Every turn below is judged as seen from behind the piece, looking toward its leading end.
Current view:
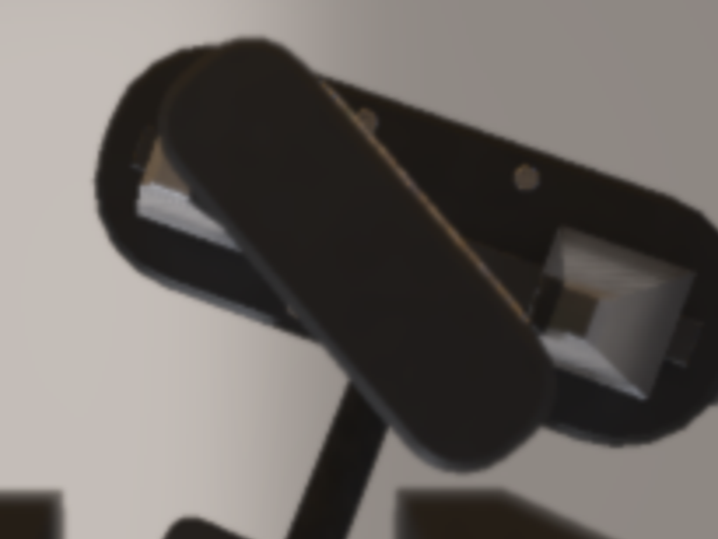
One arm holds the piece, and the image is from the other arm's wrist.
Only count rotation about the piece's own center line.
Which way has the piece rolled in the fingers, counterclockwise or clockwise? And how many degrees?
30° counterclockwise
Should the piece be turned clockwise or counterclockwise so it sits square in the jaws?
clockwise
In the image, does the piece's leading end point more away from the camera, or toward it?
toward
